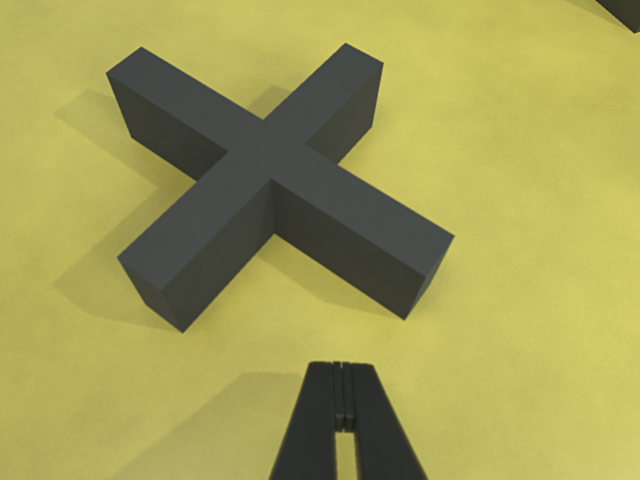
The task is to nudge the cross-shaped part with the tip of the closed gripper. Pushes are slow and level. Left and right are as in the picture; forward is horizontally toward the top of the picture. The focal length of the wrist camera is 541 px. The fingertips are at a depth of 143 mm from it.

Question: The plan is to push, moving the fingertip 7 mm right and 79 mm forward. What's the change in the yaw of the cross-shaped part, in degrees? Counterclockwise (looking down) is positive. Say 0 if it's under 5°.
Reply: 38
